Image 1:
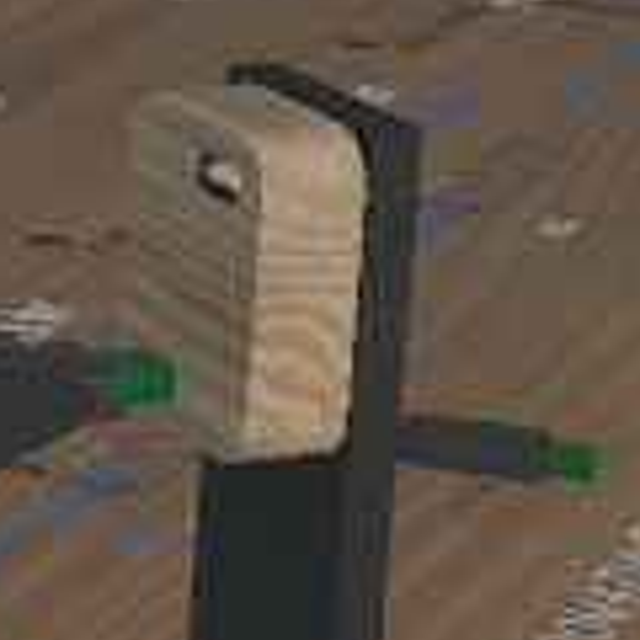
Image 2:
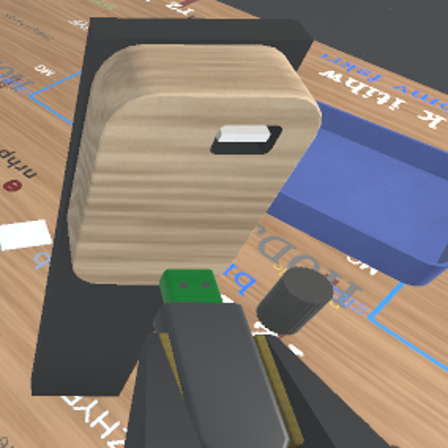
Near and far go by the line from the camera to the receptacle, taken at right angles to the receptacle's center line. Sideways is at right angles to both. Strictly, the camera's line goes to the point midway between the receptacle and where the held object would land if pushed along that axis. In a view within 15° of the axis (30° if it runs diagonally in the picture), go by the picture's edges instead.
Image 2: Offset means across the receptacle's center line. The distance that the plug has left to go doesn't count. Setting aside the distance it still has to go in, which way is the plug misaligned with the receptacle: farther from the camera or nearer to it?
Farther
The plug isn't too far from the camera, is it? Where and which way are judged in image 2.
Yes, it is.
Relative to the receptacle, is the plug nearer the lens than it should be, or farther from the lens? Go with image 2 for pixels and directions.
Farther
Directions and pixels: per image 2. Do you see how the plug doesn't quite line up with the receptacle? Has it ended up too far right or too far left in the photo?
It's ended up too far left.
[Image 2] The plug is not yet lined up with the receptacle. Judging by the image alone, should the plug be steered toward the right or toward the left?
Toward the right
